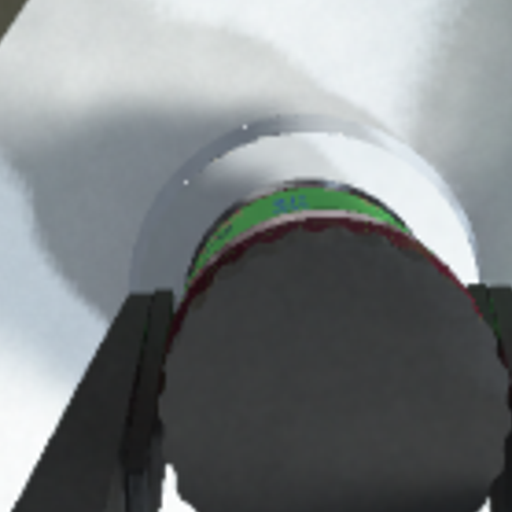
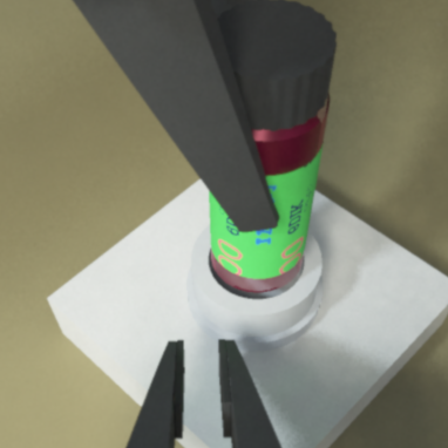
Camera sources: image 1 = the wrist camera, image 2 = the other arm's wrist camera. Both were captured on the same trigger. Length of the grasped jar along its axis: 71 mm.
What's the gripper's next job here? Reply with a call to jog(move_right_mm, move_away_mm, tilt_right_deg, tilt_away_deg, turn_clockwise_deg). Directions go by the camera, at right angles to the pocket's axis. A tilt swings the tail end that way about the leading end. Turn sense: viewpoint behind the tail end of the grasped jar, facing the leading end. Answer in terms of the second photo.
jog(-0.1, 0.0, 0, 0, 0)
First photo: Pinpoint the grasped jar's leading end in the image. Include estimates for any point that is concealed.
[309, 303]
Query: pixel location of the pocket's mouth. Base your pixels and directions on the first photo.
[309, 304]
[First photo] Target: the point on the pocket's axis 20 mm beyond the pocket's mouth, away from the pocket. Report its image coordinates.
[315, 326]
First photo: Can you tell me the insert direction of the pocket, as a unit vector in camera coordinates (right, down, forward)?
[-0.04, -0.11, 0.99]
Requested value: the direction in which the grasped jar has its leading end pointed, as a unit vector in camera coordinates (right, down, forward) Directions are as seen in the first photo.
[-0.04, -0.11, 0.99]
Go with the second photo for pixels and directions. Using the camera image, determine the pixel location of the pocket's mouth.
[256, 259]
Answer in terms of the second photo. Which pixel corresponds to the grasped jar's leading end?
[256, 258]
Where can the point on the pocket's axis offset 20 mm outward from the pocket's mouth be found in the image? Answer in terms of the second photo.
[259, 214]
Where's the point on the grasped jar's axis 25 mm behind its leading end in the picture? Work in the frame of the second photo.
[260, 200]
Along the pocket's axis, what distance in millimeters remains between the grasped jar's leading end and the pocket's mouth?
0.2 mm
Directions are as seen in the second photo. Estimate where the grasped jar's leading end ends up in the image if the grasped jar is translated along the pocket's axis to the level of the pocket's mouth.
[256, 259]
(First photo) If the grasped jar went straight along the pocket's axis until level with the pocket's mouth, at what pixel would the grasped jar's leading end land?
[309, 303]
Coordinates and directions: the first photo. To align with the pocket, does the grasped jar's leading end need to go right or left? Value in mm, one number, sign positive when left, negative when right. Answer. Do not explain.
-0.1
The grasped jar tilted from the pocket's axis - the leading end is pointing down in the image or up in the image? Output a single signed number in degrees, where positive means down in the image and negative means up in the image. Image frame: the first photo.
0
